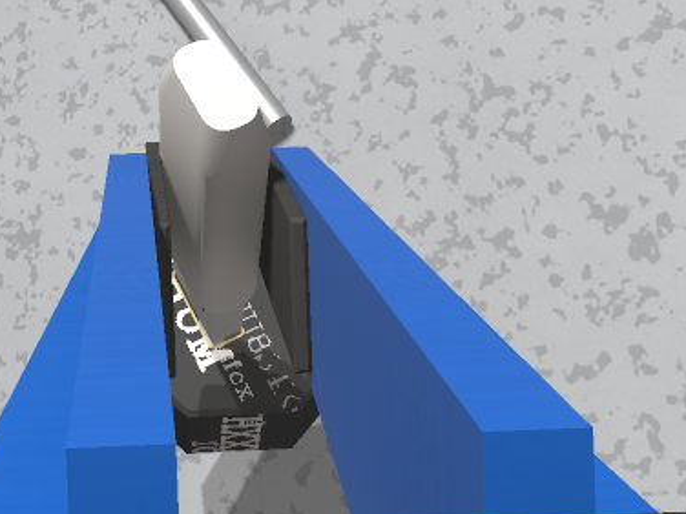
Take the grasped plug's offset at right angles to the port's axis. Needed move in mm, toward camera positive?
-7.2 mm
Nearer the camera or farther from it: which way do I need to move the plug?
Farther from it.
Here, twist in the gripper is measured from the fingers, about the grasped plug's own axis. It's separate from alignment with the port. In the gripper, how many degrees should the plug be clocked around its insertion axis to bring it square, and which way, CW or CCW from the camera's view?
23° CW
